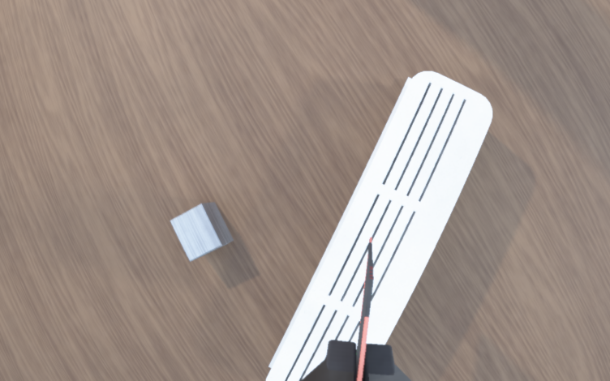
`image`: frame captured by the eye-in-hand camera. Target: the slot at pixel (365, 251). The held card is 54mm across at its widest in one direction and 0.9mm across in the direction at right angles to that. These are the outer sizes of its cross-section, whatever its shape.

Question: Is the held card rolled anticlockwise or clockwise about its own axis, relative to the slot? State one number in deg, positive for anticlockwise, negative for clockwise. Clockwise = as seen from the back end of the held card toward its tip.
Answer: +19.5

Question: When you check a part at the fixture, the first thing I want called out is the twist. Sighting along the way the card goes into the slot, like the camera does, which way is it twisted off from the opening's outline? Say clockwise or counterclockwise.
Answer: counterclockwise

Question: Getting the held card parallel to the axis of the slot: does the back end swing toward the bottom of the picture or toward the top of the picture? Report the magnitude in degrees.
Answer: 1.5° down

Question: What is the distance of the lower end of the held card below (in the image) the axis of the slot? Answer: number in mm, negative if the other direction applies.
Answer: +15.7

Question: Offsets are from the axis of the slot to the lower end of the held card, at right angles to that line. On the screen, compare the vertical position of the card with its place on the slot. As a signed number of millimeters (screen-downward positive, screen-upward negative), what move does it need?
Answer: -15.7 mm

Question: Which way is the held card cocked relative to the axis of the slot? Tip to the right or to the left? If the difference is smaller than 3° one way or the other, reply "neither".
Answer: neither

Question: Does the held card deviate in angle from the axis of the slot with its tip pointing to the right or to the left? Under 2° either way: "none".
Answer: none

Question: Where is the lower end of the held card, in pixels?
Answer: [363, 303]

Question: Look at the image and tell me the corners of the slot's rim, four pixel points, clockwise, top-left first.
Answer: [388, 201], [391, 202], [343, 300], [340, 299]

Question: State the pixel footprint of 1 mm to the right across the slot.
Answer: 2.1

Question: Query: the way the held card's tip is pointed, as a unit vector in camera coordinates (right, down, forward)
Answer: [0.03, 0.13, 0.99]

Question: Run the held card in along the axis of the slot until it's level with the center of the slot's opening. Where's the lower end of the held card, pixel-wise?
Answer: [363, 284]

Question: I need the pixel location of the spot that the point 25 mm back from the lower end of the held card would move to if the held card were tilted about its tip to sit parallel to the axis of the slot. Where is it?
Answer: [363, 322]
